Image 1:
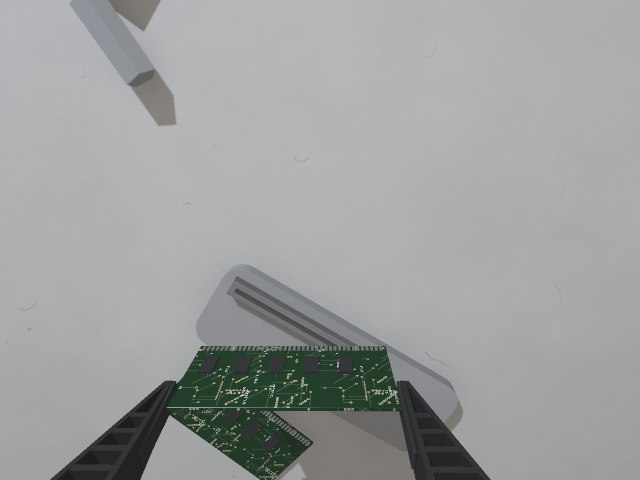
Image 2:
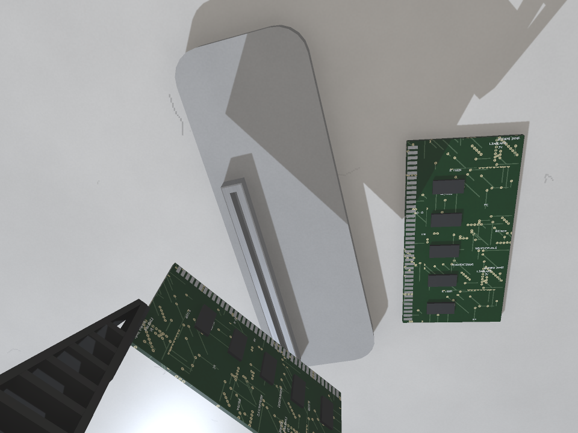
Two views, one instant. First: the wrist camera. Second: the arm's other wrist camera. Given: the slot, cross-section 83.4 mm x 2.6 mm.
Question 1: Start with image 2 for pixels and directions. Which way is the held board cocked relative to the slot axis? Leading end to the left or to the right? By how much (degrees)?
0 degrees

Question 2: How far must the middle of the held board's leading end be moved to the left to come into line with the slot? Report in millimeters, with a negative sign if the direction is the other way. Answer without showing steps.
3.1

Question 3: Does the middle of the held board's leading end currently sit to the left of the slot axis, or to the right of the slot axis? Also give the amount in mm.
3.1 mm right

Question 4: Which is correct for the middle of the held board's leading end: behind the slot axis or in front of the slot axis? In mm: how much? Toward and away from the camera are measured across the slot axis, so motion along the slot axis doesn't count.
6.0 mm behind

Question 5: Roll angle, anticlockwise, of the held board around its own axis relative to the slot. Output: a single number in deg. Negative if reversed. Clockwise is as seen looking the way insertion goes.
33

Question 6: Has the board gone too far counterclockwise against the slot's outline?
Yes
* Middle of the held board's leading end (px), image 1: (292, 347)
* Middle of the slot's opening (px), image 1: (308, 331)
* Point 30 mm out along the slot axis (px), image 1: (304, 365)
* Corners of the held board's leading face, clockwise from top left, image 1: (205, 345), (381, 345), (381, 348), (205, 349)
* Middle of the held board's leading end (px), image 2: (261, 331)
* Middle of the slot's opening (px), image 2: (263, 285)
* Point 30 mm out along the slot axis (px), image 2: (252, 333)
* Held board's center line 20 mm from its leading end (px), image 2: (252, 370)
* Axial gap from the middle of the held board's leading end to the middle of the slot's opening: 21.2 mm
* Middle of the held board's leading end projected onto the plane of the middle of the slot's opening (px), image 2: (268, 298)
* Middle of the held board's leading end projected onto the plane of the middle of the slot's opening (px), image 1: (296, 325)
